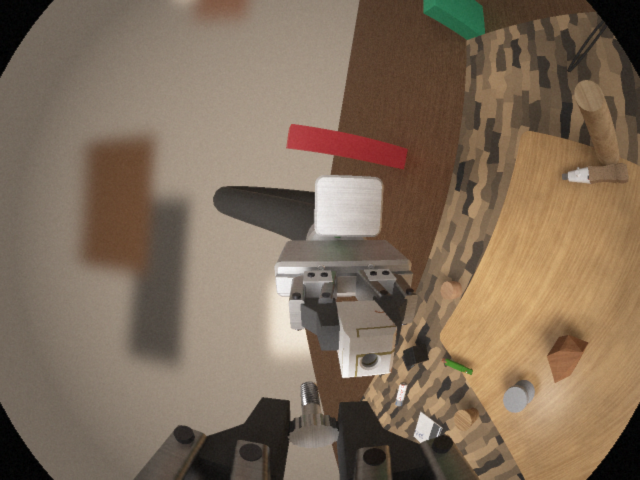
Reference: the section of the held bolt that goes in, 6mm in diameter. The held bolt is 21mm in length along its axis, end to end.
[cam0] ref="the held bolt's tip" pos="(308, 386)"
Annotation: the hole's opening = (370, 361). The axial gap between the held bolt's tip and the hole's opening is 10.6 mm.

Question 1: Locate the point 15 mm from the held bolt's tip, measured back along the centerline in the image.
(312, 420)

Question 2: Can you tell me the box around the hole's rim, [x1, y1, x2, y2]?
[361, 354, 378, 368]

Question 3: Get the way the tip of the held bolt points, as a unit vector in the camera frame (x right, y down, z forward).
[-0.11, -0.17, 0.98]

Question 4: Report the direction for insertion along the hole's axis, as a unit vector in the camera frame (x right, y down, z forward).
[-0.02, -0.04, 1.00]

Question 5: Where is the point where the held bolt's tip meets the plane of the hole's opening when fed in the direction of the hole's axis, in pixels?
(309, 369)

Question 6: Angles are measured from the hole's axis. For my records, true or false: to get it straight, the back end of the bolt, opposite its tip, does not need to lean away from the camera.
True

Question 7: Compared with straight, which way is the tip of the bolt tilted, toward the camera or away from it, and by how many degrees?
Toward the camera, 8°

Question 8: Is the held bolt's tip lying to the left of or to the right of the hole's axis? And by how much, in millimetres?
left, 23.3 mm

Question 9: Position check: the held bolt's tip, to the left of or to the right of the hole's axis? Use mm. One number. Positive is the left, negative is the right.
23.3

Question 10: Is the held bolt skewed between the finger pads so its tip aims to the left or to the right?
left

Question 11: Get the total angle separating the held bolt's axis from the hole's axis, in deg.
9°
